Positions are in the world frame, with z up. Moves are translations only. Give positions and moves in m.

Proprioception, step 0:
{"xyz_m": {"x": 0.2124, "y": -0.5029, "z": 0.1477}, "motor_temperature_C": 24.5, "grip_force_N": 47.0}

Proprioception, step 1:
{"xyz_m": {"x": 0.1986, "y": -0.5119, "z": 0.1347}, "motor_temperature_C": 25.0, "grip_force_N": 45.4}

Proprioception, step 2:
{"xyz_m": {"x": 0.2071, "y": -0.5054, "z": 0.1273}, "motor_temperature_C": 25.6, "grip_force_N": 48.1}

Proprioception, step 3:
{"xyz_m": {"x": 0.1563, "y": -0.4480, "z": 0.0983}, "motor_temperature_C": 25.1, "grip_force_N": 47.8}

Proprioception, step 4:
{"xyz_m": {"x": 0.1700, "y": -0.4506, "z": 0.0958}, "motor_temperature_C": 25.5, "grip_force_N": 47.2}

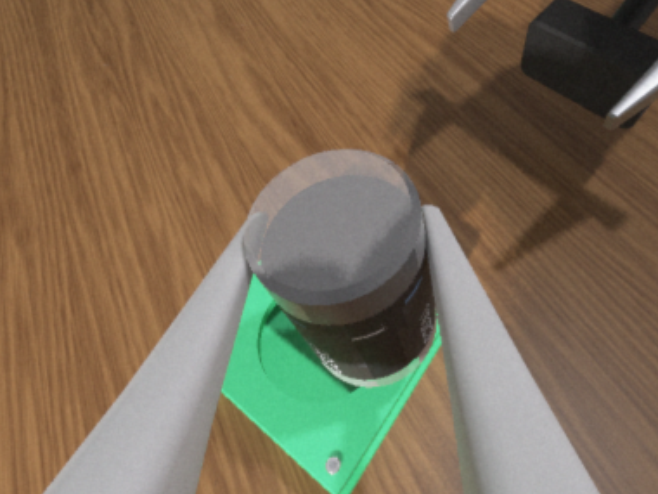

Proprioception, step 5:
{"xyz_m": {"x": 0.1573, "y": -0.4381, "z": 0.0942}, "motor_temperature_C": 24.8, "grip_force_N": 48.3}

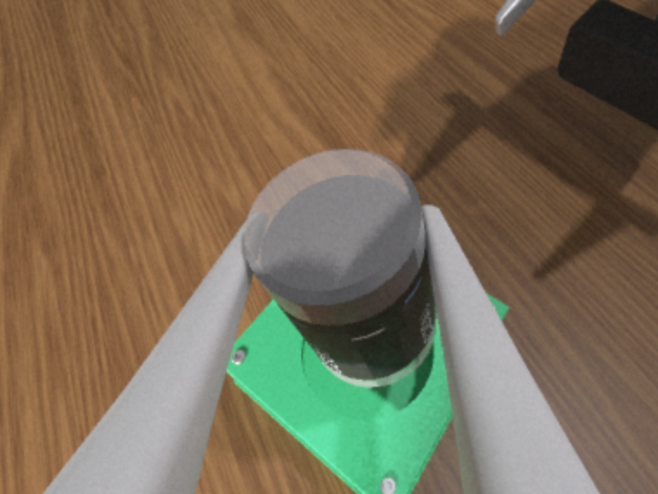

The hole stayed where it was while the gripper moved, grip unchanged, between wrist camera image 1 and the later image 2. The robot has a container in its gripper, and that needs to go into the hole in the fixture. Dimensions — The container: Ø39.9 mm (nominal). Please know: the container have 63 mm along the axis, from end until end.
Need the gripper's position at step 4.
{"x": 0.1700, "y": -0.4506, "z": 0.0958}
